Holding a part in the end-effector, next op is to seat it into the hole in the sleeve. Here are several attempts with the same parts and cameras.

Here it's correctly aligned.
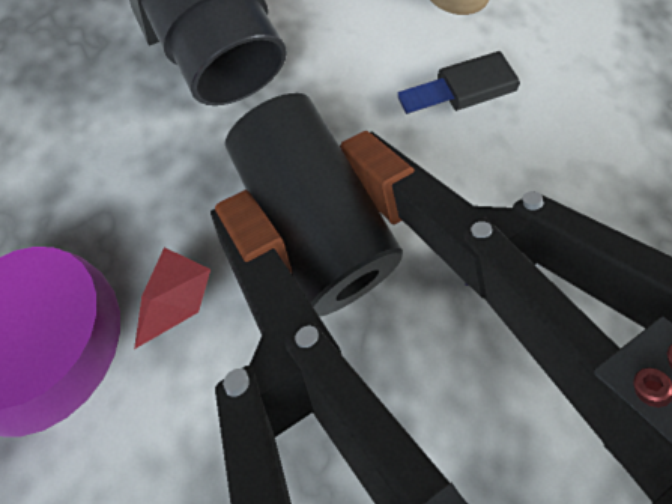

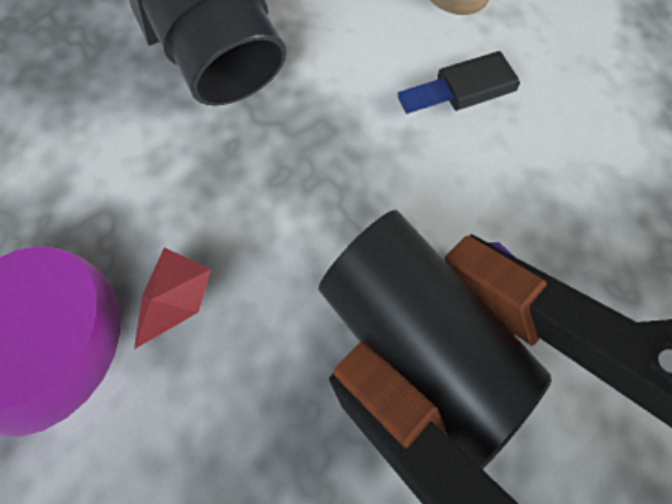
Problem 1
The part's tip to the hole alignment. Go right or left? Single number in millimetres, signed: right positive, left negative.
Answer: -4.8
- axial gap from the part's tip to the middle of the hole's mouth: 66.2 mm
